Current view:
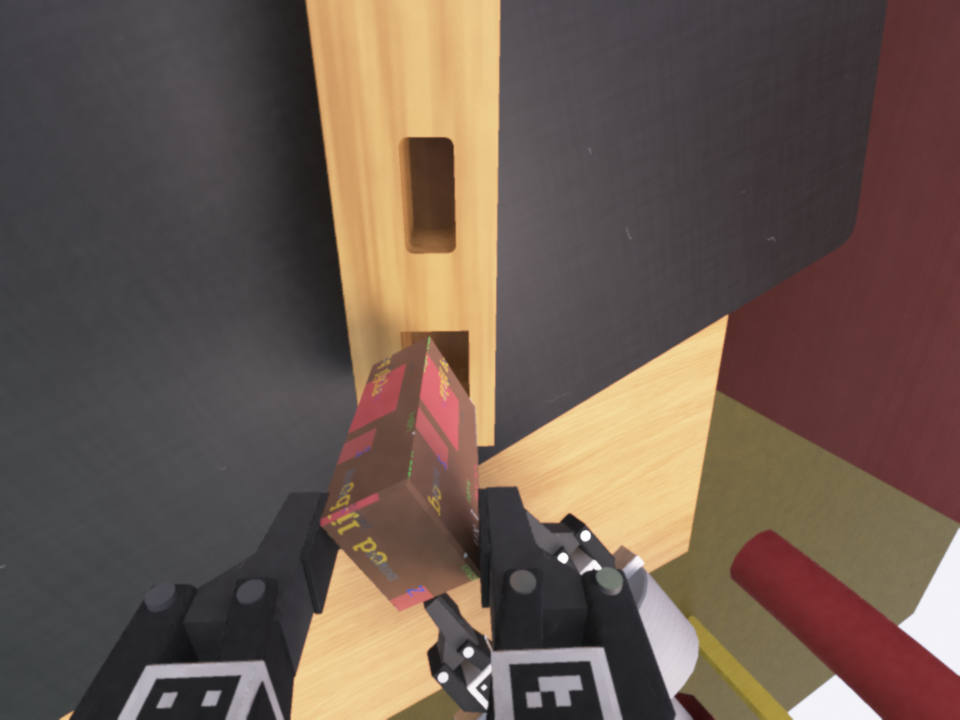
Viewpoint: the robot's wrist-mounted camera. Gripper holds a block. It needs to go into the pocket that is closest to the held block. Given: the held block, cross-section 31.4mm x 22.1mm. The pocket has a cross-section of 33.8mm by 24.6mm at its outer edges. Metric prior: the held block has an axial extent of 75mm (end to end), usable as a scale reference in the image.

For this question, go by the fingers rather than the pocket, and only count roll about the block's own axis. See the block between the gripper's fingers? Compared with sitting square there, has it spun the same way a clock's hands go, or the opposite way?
It has spun the opposite way to a clock's hands, by 29°.
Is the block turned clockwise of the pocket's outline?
No.
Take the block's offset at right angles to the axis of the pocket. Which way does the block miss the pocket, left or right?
left
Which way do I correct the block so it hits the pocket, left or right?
right
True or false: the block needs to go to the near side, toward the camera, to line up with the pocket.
False
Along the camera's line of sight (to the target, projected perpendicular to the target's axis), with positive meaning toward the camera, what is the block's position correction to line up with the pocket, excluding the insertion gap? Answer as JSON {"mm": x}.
{"mm": -2}
